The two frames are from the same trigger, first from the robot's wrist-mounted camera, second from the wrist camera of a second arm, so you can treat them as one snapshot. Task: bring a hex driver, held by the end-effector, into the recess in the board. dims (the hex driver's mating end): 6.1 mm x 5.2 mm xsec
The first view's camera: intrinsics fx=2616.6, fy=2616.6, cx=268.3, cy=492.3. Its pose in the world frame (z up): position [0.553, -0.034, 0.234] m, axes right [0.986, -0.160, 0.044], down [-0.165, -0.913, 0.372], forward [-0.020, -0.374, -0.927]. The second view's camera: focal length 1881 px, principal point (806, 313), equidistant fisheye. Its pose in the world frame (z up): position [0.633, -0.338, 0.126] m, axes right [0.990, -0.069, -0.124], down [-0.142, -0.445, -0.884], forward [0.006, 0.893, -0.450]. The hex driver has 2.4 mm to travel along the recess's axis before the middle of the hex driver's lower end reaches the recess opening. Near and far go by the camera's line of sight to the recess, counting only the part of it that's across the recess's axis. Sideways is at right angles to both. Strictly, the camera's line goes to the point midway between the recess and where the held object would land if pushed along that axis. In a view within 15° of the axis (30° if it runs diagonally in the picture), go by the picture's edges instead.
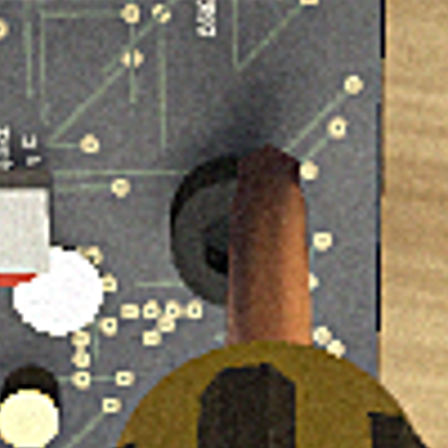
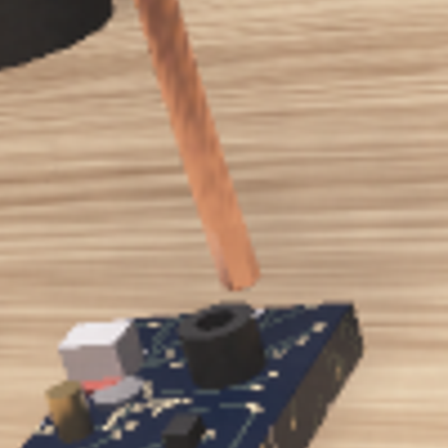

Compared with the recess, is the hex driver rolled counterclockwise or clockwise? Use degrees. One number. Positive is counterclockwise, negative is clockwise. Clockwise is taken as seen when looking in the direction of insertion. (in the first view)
0
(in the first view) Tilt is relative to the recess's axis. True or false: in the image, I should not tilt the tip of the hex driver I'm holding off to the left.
False
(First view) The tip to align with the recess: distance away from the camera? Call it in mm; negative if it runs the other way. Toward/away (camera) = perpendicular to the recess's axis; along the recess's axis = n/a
+6
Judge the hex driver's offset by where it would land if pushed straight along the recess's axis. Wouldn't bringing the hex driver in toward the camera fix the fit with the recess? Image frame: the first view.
No
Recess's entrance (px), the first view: (237, 244)
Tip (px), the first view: (268, 177)
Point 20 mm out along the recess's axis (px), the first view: (245, 316)
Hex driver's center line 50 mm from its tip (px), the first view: (268, 376)
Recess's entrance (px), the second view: (215, 320)
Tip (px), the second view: (242, 283)
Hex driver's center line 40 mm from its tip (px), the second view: (164, 29)
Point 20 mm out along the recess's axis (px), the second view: (179, 194)
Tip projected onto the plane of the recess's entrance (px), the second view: (246, 298)
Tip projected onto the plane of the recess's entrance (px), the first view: (267, 170)
